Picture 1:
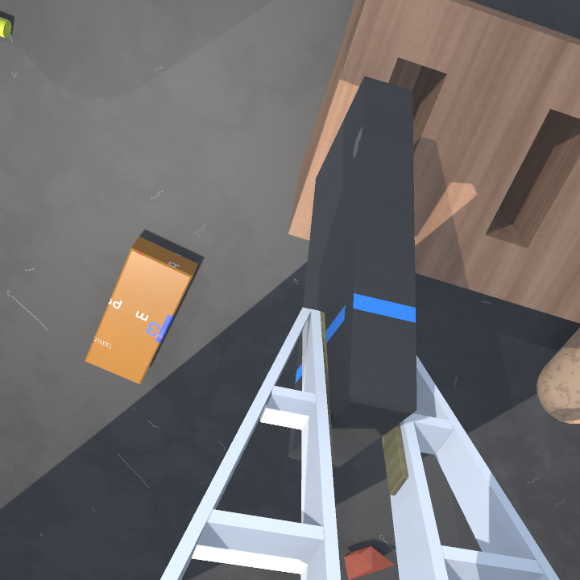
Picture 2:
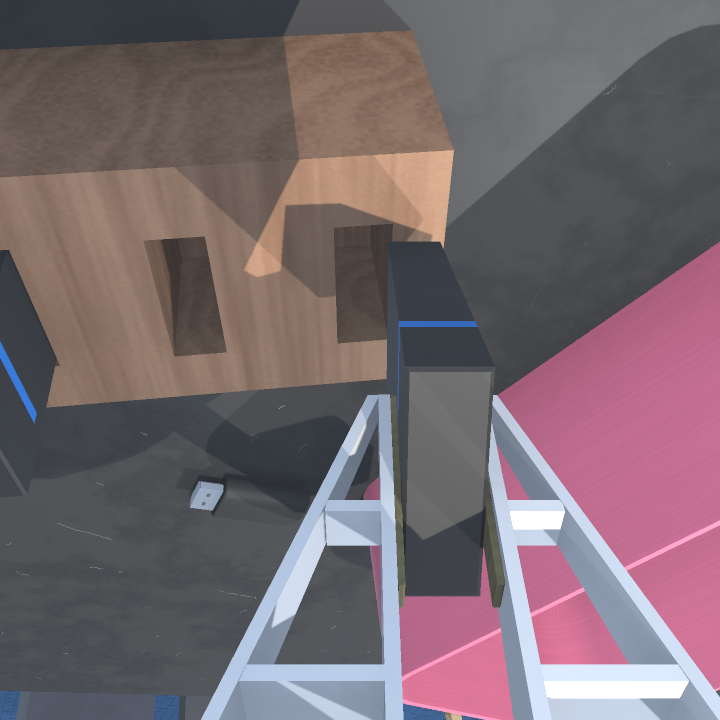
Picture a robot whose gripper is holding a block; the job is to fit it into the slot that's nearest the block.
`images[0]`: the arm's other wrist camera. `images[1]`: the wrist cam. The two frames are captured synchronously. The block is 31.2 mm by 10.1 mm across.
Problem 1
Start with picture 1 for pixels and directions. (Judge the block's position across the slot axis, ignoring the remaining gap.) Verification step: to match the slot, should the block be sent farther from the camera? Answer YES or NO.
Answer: YES
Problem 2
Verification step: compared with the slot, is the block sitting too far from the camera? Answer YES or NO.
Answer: NO
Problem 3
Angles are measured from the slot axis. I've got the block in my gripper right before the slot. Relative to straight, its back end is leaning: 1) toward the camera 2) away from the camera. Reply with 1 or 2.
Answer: 2
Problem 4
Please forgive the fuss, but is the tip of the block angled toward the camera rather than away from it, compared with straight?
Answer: Yes
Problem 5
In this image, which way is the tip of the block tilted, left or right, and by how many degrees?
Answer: Right, 8 degrees
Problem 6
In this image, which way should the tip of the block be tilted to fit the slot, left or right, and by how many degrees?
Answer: Left, 8 degrees
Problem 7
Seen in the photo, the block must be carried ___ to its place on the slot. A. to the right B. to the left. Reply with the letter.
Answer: A
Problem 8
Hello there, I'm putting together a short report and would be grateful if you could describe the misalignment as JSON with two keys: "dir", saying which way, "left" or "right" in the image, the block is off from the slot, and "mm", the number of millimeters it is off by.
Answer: {"dir": "left", "mm": 7.7}
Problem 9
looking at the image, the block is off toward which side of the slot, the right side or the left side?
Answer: the left side
